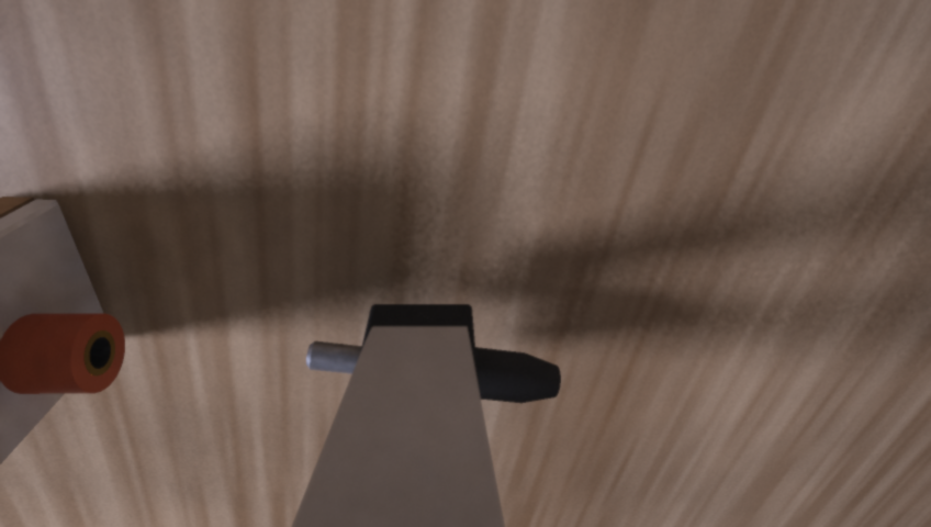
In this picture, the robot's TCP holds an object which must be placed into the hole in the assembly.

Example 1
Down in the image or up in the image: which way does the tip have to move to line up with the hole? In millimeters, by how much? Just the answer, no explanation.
Up, 1 mm

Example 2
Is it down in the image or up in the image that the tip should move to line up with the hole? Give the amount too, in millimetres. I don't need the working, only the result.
Up, 1 mm

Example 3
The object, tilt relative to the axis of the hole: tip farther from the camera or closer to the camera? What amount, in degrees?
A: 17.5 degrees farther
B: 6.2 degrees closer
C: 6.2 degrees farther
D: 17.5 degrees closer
B

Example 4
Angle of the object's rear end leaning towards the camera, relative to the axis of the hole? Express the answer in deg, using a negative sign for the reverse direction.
-6.2

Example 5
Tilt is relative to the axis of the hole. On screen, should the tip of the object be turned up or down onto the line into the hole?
down

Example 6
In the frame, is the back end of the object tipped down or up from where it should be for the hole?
down

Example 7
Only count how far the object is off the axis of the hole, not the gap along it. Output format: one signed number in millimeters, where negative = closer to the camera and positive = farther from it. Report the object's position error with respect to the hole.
1

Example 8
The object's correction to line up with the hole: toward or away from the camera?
Toward

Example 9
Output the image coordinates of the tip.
[308, 354]

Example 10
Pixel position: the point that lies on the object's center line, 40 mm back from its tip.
[509, 376]

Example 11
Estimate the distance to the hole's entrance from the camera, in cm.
11.3 cm

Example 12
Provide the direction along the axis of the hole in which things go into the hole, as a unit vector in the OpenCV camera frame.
[-1.00, -0.01, -0.07]

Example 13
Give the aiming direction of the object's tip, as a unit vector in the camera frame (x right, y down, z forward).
[-0.98, -0.14, -0.15]

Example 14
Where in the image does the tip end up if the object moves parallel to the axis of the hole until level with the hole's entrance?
[102, 355]

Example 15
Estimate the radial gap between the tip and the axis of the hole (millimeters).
1 mm
